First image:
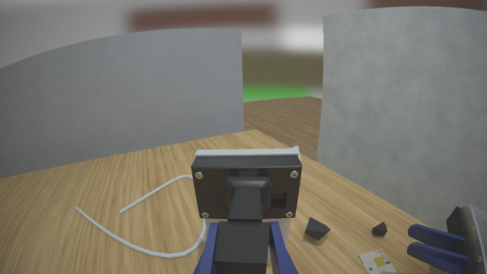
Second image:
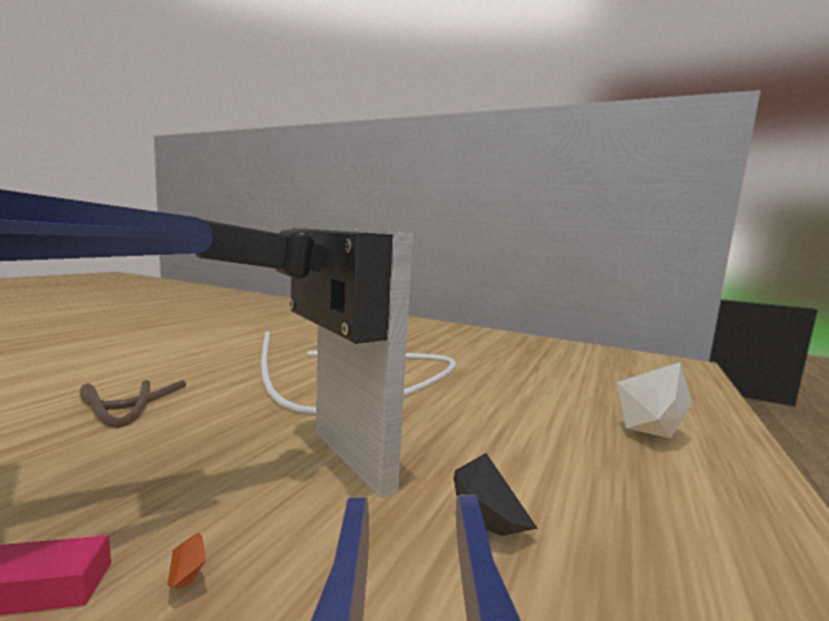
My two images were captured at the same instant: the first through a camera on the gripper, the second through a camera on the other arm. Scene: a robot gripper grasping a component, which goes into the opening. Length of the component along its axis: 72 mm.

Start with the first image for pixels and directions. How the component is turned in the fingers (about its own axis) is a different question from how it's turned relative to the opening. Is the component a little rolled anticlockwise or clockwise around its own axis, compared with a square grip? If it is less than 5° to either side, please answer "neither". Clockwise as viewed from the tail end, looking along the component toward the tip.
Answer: neither

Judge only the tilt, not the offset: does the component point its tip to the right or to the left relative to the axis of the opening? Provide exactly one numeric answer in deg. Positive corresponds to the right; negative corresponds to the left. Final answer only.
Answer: 1

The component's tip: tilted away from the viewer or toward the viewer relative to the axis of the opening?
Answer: away

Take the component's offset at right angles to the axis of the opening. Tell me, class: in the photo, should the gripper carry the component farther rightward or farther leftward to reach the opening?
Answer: It should carry it farther rightward.

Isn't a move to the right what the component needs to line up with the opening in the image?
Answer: Yes

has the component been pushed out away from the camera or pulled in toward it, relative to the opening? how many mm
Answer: pulled in toward the camera, 17.2 mm
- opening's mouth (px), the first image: [276, 201]
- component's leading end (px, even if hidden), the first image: [249, 184]
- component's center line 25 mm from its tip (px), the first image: [247, 204]
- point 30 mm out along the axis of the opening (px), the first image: [282, 231]
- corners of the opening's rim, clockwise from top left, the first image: [267, 193], [287, 192], [285, 208], [266, 208]
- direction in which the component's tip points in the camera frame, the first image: [0.07, -0.21, 0.97]
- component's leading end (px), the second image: [317, 257]
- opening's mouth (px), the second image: [337, 296]
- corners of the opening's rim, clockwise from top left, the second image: [331, 278], [345, 282], [344, 314], [330, 308]
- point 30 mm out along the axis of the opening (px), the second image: [268, 299]
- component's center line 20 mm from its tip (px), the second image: [274, 250]
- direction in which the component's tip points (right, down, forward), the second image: [0.82, 0.08, 0.57]
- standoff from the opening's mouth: 1.3 mm
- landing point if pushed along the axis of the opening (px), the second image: [320, 257]
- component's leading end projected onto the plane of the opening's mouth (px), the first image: [249, 183]

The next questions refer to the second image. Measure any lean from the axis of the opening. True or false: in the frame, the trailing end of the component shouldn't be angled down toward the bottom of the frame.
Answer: False

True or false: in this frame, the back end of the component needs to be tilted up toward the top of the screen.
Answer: False
